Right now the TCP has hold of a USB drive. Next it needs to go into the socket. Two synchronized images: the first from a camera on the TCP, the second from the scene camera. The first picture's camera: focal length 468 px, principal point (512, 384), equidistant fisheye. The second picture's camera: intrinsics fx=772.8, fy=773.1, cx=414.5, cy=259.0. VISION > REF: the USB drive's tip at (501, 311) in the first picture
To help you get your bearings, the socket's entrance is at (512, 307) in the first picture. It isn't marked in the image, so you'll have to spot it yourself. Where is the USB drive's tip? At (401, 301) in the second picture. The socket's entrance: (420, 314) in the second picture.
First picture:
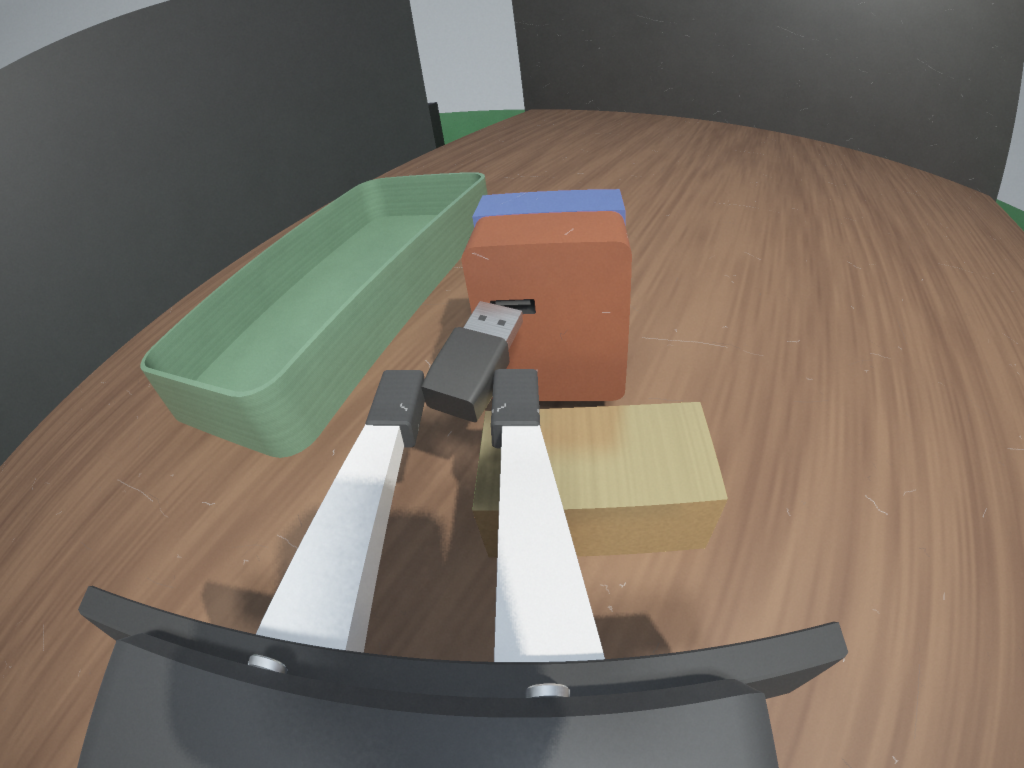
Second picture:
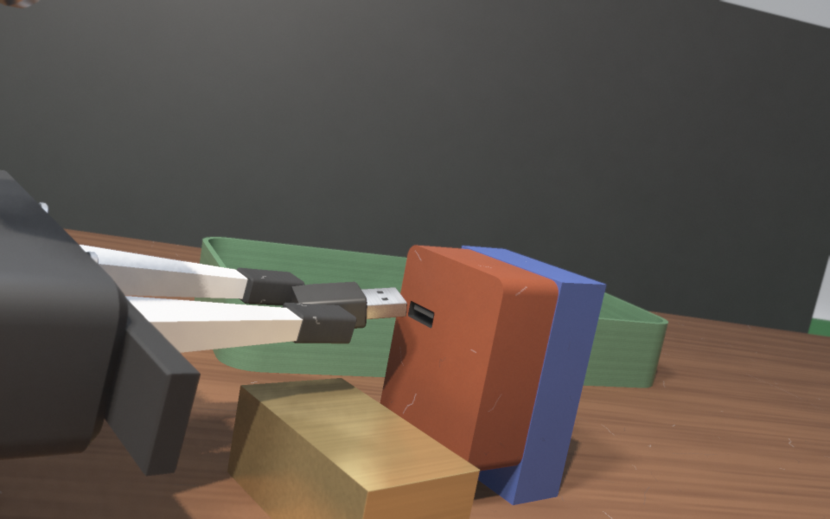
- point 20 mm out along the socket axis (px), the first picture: (503, 352)
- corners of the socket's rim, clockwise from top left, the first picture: (489, 300), (534, 298), (536, 313), (491, 315)
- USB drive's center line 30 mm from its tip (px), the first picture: (450, 401)
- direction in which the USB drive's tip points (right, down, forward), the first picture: [0.37, -0.77, 0.53]
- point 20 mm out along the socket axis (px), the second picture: (364, 313)
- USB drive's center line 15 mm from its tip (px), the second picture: (350, 304)
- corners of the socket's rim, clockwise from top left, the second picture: (410, 300), (434, 312), (431, 328), (407, 316)
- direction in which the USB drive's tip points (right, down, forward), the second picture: [0.95, -0.04, 0.30]
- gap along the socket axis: 7 mm
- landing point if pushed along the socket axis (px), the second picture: (419, 302)
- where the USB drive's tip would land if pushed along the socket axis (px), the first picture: (504, 297)
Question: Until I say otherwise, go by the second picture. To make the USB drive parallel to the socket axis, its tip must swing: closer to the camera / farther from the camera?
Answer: farther
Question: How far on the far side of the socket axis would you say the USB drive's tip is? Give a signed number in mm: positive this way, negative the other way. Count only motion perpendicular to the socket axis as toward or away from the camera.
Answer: 1
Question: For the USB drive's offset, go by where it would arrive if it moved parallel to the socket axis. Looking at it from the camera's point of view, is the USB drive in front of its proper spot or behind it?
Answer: behind
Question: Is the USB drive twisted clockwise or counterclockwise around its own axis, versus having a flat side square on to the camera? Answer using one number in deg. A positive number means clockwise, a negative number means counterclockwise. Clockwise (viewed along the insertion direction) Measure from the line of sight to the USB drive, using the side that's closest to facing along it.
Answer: 23
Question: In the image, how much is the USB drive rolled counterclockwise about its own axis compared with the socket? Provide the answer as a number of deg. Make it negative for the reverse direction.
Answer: -5
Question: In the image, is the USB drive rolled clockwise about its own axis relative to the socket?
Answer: yes
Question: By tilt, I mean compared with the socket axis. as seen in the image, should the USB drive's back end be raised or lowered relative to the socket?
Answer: it should be raised.
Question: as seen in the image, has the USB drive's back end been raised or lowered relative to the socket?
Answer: it's been lowered.
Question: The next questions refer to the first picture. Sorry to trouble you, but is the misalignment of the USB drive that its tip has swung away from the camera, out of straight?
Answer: No
